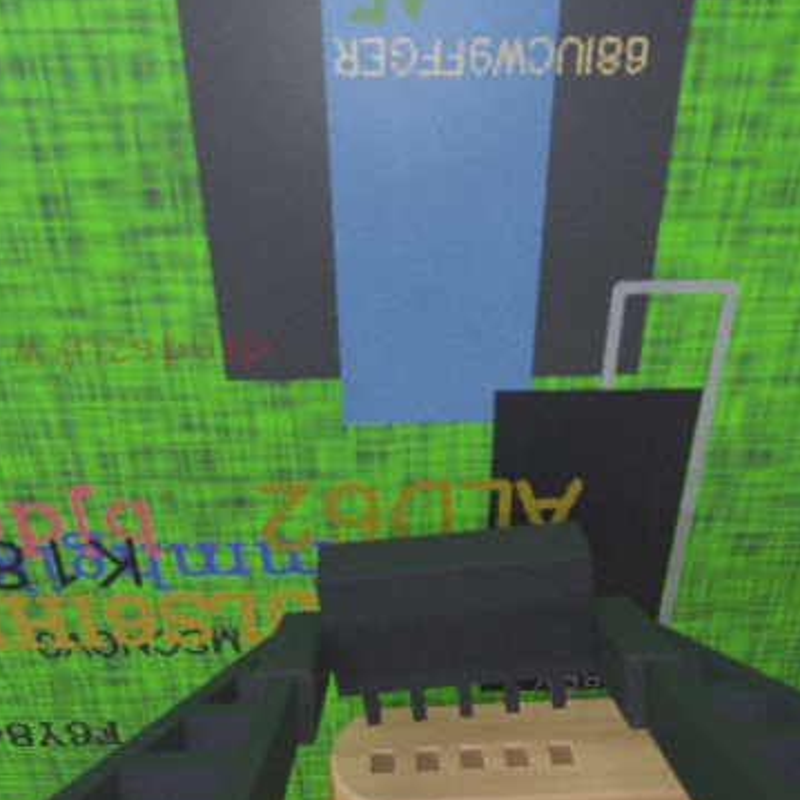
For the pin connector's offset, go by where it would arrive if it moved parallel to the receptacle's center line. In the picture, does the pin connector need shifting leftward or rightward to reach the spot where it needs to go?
It needs shifting rightward.

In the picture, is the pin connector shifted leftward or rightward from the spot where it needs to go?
It's shifted leftward.

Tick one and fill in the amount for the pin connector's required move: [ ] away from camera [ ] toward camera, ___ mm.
Toward camera, 1.1 mm

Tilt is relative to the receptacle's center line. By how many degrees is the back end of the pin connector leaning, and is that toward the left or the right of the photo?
3.7°, toward the left.
